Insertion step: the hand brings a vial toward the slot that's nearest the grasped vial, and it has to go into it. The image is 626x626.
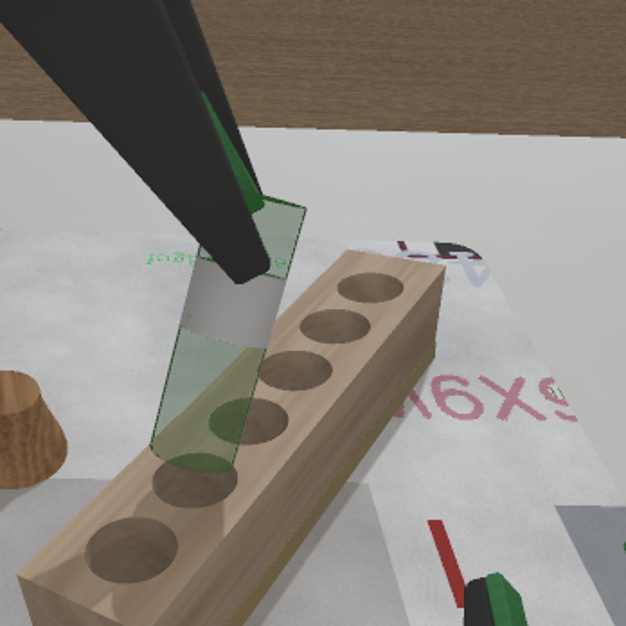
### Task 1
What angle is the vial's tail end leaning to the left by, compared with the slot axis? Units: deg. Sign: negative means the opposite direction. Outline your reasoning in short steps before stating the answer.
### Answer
Tip at x=190, y=459
50 mm back along its center line: x=244, y=257
If it were straight, that would be at x=172, y=273
The difference has a component of 76.8 px to the right
At about 4.57 px/mm, that's 76.8 / 4.57 = 16.8 mm
Its tail end leans asin(16.8 / 50) = 20° that way, so its tip points to the left
=> -20
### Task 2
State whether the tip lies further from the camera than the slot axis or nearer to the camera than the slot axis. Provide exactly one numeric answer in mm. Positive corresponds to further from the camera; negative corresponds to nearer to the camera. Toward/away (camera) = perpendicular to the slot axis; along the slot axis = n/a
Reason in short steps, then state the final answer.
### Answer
Tip at x=190, y=459, slot at x=194, y=479
Gap along the axis ≈ 9.6 mm
Pushed straight in, it lands at x=193, y=488
Its miss has a component of 8.5 px nearer to the camera
Scale that way ≈ 2.48 px/mm
Offset = 8.5 / 2.48 = 3.4 mm
=> -3.4
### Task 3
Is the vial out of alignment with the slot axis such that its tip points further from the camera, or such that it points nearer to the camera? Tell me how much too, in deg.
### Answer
nearer, 22 degrees
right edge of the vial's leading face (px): x=227, y=468
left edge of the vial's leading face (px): x=152, y=450
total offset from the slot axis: 3.5 mm
